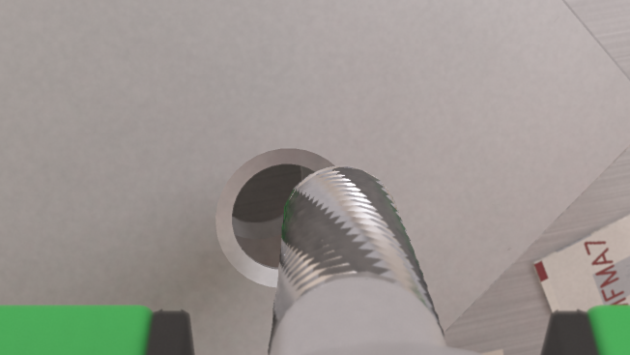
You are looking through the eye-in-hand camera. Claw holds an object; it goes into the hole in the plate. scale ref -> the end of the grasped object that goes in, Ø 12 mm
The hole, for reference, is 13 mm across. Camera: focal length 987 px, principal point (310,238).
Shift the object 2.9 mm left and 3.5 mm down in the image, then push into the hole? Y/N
No. Swing the object's tail end 10.7° right, pivoting on its tip. Then make that move, and slide it straight in.
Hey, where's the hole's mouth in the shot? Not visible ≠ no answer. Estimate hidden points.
(287,219)
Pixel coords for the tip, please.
(340,220)
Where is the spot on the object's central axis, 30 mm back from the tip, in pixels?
(353,322)
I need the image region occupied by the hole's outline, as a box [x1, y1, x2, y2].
[233, 165, 340, 271]
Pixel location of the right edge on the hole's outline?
(340,217)
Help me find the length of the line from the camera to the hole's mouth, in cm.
11.7 cm
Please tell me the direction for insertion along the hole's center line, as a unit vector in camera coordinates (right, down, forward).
[-0.19, -0.24, 0.95]
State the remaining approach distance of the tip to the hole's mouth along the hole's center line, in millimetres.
16.2 mm
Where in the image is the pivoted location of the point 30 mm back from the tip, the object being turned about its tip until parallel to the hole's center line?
(429,312)
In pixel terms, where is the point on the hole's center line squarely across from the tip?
(313,254)
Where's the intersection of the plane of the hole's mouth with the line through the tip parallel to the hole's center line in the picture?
(311,189)
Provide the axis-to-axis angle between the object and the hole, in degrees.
10.8°
